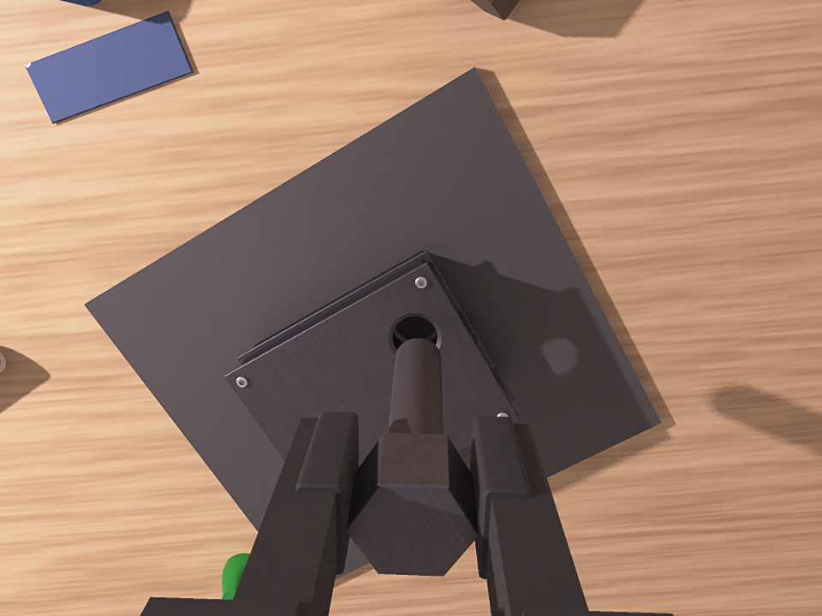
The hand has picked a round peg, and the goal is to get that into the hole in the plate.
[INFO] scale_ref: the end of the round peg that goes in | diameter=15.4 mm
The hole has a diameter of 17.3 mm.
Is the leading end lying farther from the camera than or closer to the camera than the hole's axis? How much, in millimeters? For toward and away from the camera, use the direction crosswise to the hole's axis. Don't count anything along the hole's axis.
5 mm closer

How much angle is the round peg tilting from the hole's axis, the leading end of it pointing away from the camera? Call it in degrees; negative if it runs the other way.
-7

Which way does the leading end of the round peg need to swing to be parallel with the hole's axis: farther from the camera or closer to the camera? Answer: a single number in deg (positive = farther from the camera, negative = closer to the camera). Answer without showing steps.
7
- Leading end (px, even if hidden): (418, 355)
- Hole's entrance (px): (414, 338)
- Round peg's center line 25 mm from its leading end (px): (417, 395)
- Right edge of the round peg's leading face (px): (435, 356)
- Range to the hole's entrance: 25.5 cm
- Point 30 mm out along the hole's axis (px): (413, 369)
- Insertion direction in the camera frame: [0.02, -0.31, 0.95]
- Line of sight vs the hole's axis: 21°
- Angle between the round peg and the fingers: 7°
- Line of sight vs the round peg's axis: 29°
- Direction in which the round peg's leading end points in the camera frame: [0.02, -0.41, 0.91]
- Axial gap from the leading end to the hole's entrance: 29 mm
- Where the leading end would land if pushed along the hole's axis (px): (419, 326)
